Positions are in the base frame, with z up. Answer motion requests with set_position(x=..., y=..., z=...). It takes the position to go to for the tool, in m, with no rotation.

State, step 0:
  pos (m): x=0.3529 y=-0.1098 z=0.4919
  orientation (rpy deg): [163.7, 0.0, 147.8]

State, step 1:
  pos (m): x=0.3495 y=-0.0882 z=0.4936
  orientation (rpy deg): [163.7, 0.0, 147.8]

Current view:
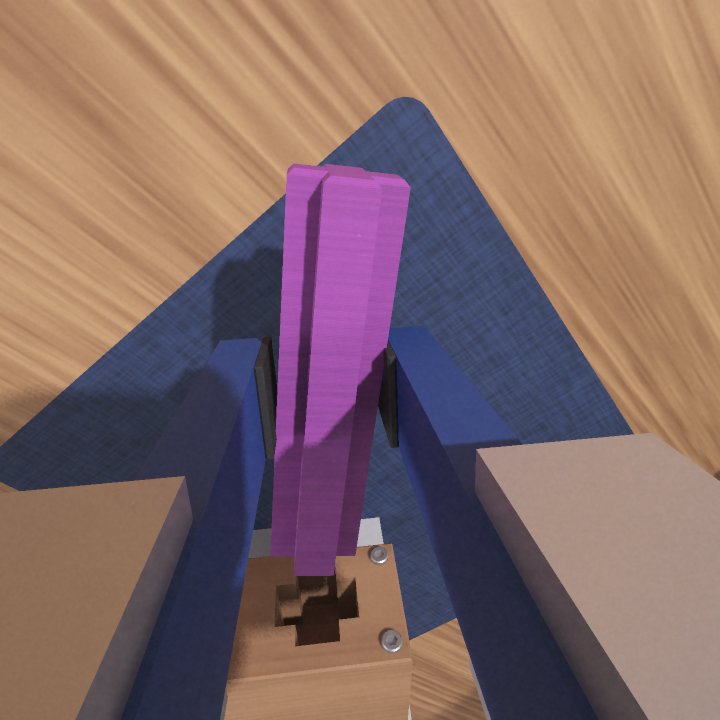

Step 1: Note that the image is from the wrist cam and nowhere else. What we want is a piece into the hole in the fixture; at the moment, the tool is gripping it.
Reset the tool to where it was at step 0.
set_position(x=0.3529, y=-0.1098, z=0.4919)

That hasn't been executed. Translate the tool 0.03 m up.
set_position(x=0.3495, y=-0.0882, z=0.5236)
